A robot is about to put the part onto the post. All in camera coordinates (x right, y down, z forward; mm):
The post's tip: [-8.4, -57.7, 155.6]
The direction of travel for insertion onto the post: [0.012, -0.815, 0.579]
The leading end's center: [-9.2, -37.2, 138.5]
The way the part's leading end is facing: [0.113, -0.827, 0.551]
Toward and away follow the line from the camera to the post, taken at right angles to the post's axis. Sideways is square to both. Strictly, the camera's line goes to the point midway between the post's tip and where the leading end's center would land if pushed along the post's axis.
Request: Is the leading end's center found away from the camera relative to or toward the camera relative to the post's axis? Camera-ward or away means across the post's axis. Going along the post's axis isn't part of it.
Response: Toward

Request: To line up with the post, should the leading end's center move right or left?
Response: Right

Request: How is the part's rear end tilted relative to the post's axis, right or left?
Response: Left

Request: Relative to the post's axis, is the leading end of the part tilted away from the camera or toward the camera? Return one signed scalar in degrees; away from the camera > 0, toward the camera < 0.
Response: -2
